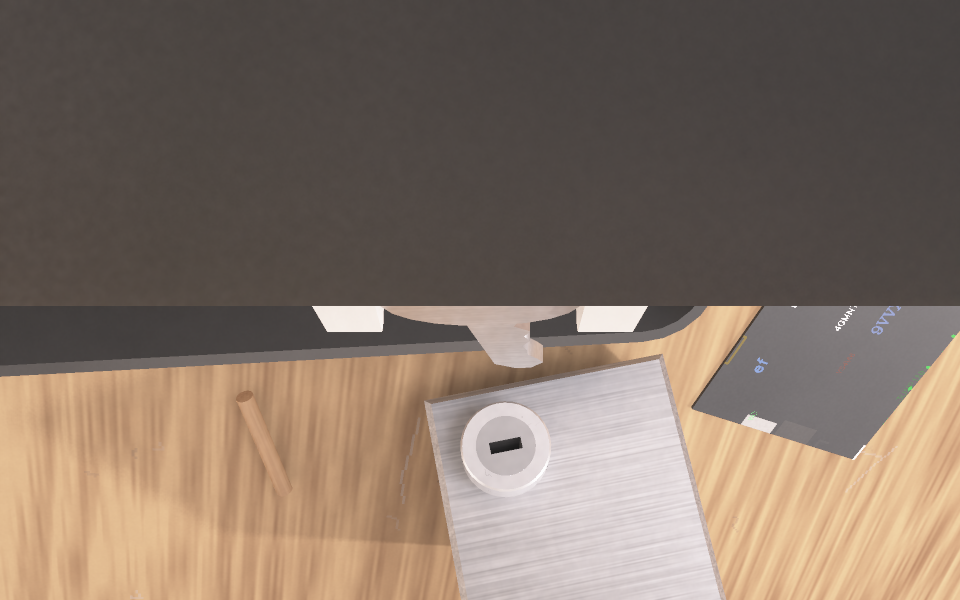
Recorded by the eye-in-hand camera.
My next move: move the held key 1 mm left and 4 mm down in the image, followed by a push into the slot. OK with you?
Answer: No. That move goes the wrong way. Tilt the held key's tail end 8.4° right and 2.3° up in the image, pivoting on its tip. Twist it 11.2° counterclockwise, as seen from its tail end. Shift the held key 1 mm left and 4 mm up in the image. Then slide it straight in.
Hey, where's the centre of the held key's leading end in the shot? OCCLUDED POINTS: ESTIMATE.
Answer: (523, 359)
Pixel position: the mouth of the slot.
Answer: (505, 445)
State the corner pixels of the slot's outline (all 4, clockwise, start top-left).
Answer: (488, 443), (520, 436), (522, 448), (491, 454)
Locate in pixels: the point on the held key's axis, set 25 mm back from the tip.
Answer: (494, 310)
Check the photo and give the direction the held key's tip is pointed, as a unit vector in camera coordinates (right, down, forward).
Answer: [0.16, 0.26, 0.95]
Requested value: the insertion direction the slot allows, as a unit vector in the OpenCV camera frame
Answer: [0.01, 0.30, 0.95]
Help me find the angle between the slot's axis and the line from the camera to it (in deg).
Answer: 9.5°
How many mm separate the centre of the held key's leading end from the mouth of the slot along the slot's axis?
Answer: Unclear when looking along the axis: about 79 to 102 mm. A side view would settle it.
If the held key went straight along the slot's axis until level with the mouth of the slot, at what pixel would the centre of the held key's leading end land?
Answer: (511, 463)
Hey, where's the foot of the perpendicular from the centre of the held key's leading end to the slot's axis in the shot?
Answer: (514, 330)
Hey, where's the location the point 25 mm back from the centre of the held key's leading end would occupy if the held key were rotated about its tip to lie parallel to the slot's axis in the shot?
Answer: (529, 300)
